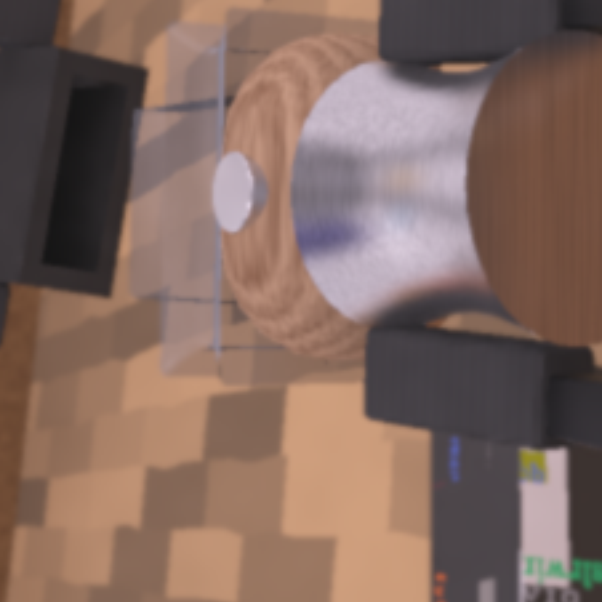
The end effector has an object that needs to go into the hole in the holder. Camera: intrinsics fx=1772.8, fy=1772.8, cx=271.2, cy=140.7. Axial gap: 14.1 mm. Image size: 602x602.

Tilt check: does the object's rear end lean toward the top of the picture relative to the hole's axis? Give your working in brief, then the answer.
Tip at [152, 204]
50 mm back along its center line: [384, 195]
If it were straight, that would be at [419, 226]
The difference has a component of 28.6 px toward the top of the picture
At about 10.44 px/mm, that's 28.6 / 10.44 = 2.7 mm
Its rear end leans asin(2.7 / 50) = 3° that way, so its tip points toward the bottom of the picture
So: Yes

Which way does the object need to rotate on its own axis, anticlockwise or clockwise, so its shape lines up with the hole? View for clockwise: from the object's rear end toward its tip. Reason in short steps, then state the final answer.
Across its tip, its midline runs from [151, 292] to [154, 116]
Matched to the hole, that would run from [140, 291] to [165, 117]
So it's rolled about 8° anticlockwise
So: Clockwise

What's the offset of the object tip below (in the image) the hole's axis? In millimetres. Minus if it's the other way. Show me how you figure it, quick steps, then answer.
Tip at [152, 204], hole at [85, 173]
Gap along the axis ≈ 14.1 mm
Pushed straight in, it lands at [95, 199]
Its miss has a component of 25.0 px toward the bottom of the picture
Scale that way ≈ 7.94 px/mm
Offset = 25.0 / 7.94 = 3.1 mm
So: 3.1

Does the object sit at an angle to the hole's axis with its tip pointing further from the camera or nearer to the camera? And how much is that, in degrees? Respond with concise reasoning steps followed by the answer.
Tip at [152, 204]
50 mm back along its center line: [384, 195]
If it were straight, that would be at [419, 226]
The difference has a component of 35.0 px nearer to the camera
At about 8.14 px/mm, that's 35.0 / 8.14 = 4.3 mm
Its rear end leans asin(4.3 / 50) = 5° that way, so its tip points further from the camera
So: Further, 5°

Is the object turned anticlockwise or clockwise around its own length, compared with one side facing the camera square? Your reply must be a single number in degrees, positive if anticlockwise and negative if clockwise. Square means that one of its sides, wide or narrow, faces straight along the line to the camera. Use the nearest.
-4

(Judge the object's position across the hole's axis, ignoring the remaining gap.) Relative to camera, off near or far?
Far
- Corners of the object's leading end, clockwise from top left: [132, 115], [176, 117], [172, 292], [129, 292]
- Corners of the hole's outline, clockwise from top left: [73, 73], [128, 86], [96, 273], [41, 264]
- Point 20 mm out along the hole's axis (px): [168, 178]
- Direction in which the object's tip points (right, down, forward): [-0.50, 0.05, 0.87]
